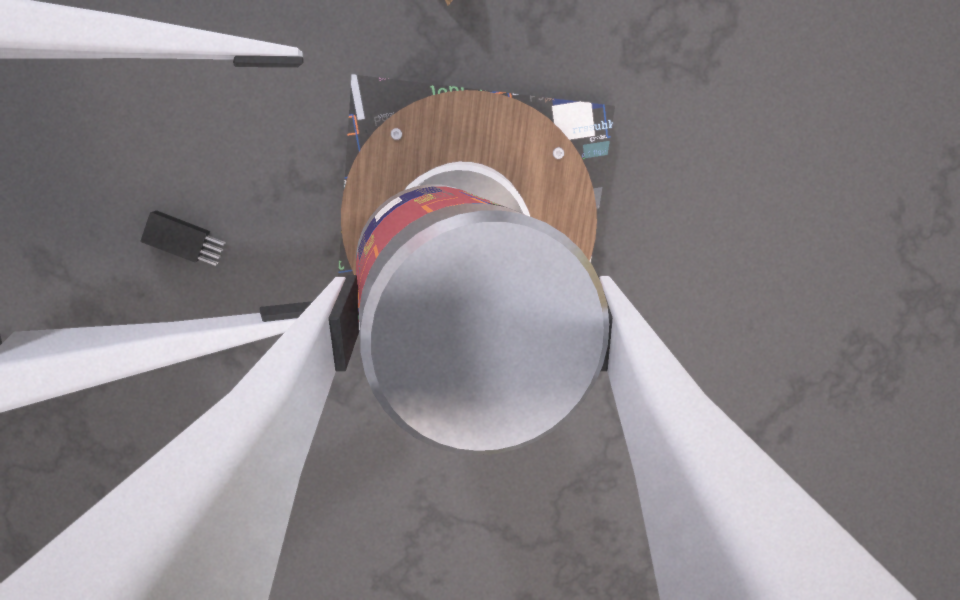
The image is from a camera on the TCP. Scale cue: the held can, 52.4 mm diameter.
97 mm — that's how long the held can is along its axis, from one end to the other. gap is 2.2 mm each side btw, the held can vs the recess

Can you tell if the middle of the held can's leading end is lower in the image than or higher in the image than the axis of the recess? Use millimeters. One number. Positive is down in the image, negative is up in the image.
+0.3
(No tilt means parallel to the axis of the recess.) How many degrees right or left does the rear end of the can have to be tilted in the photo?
11° left.
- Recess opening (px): [460, 239]
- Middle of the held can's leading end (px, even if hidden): [433, 261]
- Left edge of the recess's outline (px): [392, 238]
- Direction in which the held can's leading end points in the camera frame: [-0.19, -0.22, 0.96]
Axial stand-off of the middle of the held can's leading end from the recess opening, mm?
Unclear when looking along the axis: about 27 to 56 mm. A side view would help.
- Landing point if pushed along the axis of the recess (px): [442, 239]
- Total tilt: 11°
